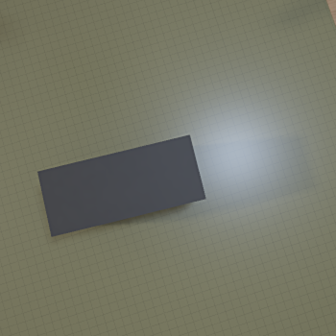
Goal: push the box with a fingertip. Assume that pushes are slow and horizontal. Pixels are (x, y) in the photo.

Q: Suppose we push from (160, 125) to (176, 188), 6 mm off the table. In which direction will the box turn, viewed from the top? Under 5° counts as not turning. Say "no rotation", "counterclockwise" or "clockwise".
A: clockwise

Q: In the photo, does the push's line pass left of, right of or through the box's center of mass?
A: Right of it

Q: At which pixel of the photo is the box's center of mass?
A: (127, 186)
